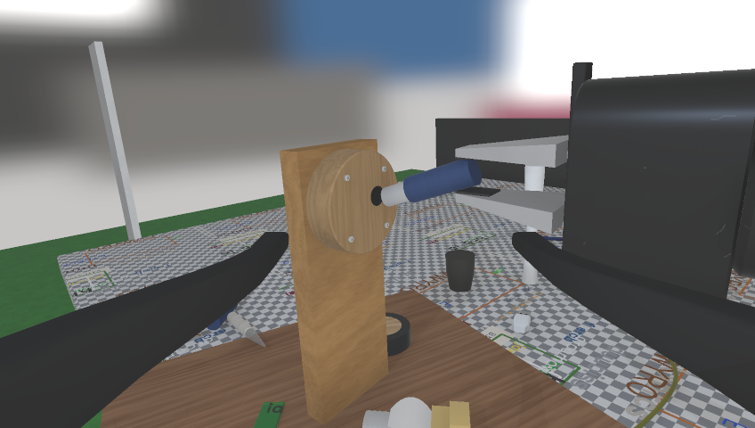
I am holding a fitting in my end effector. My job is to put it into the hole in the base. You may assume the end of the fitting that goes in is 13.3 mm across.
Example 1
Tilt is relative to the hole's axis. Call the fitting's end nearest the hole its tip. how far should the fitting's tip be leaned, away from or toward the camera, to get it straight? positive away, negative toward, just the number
+2°

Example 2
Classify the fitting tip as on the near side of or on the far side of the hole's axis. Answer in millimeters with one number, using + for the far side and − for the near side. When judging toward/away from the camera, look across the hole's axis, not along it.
3.4

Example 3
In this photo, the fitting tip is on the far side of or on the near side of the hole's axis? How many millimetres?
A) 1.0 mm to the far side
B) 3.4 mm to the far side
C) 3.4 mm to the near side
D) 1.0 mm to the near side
B
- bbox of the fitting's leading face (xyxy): [380, 188, 392, 206]
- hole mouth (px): (377, 195)
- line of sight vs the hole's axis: 50 deg
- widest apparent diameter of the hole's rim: 20 px
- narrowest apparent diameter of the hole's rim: 13 px
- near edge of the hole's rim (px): (370, 195)
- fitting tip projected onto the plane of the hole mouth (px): (380, 196)
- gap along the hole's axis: 5.4 mm
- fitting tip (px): (386, 197)
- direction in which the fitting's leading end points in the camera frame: [-0.78, 0.22, 0.58]
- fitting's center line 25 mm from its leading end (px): (417, 187)
